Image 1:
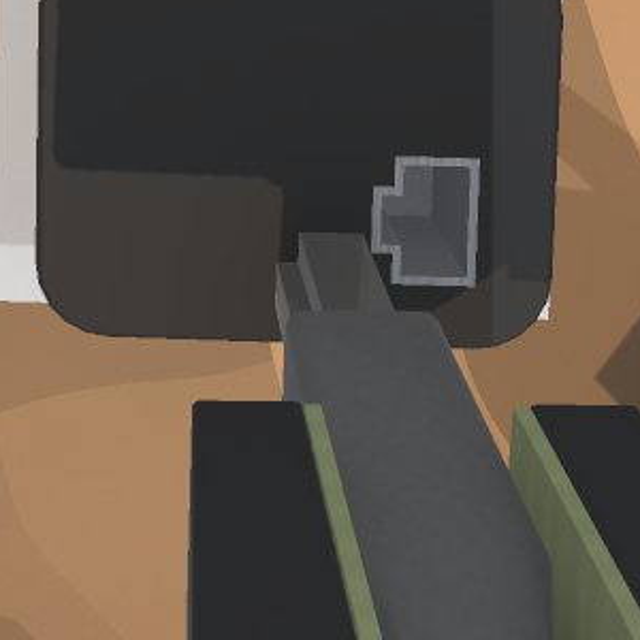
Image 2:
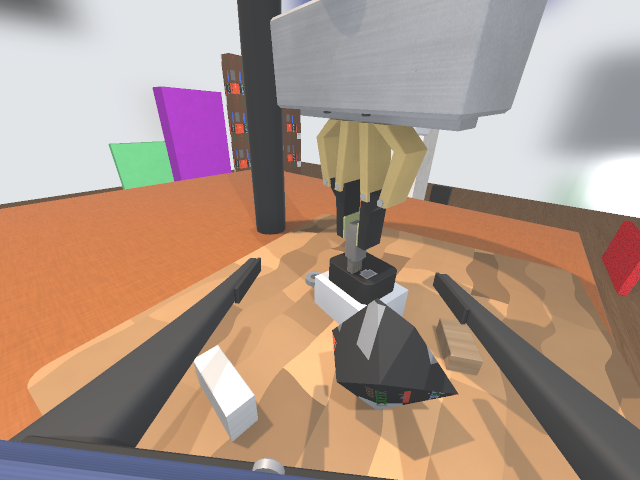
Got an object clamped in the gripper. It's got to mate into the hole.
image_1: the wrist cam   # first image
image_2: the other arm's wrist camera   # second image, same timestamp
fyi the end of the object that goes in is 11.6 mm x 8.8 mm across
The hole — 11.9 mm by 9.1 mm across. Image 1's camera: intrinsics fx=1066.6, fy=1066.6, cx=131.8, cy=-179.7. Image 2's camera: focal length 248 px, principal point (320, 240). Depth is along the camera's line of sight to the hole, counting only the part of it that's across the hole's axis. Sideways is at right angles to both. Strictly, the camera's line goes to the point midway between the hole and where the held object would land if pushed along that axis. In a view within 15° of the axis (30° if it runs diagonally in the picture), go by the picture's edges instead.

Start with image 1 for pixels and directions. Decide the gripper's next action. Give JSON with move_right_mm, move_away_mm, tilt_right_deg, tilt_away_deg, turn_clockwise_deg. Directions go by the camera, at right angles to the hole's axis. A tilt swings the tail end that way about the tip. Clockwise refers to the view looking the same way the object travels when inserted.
{"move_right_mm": 12.9, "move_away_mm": -1.5, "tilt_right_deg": 0, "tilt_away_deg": -5, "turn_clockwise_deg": 0}
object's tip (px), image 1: (328, 283)
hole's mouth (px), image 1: (435, 221)
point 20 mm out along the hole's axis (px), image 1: (493, 322)
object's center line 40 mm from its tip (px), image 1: (437, 620)
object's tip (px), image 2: (354, 270)
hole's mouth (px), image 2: (368, 274)
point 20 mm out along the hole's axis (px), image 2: (371, 254)
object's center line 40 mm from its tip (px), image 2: (357, 231)
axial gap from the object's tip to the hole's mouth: 0.0007 m
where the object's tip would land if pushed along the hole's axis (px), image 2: (354, 270)
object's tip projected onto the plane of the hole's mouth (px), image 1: (327, 280)

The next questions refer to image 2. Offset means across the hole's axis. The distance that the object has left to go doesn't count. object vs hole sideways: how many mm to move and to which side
12.8 mm, right

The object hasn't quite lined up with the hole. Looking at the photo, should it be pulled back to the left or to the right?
It should be pulled back to the right.
